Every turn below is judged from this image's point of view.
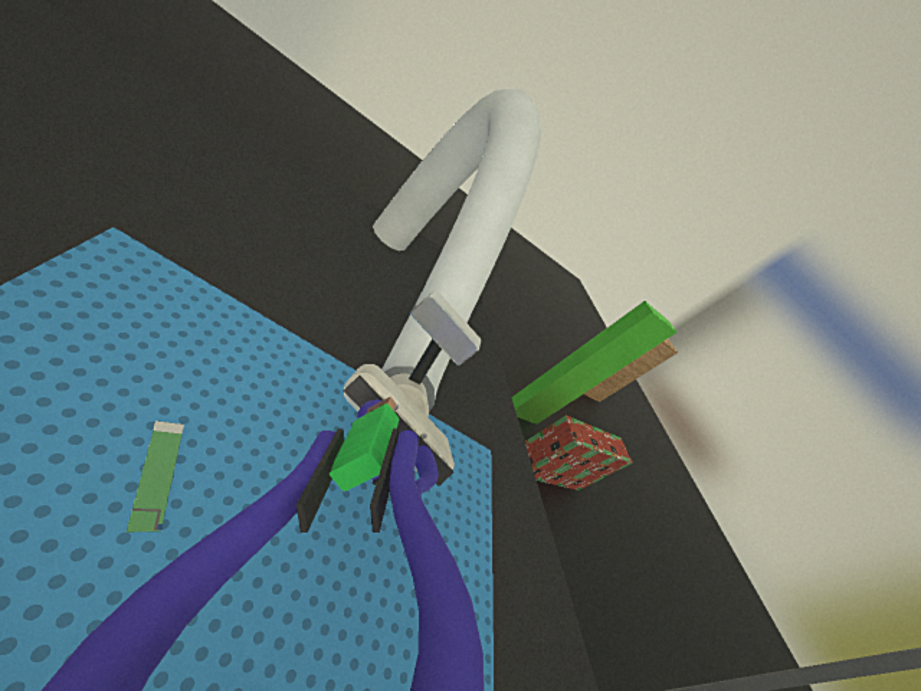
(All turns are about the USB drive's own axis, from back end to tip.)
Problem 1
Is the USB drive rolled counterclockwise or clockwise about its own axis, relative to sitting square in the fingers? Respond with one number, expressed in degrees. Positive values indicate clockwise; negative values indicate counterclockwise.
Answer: -30

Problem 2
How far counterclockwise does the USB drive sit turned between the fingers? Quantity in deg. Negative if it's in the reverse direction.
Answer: 30
